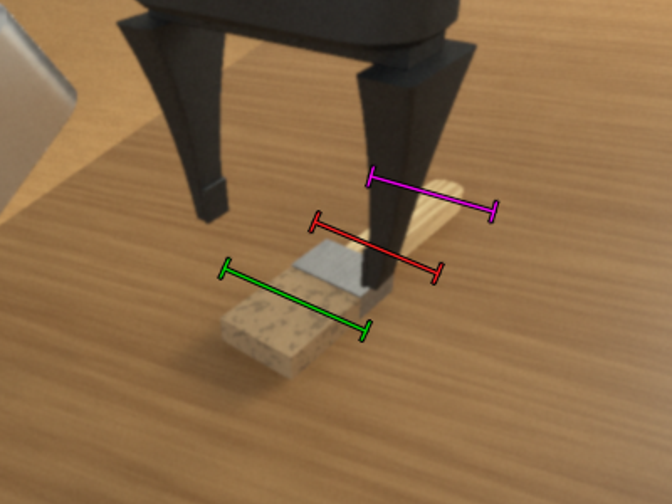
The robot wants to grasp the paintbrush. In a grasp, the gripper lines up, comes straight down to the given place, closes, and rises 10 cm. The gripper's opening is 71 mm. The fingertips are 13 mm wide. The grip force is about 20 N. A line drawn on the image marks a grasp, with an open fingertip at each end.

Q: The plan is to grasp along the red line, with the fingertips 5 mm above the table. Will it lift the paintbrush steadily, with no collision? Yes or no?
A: Yes
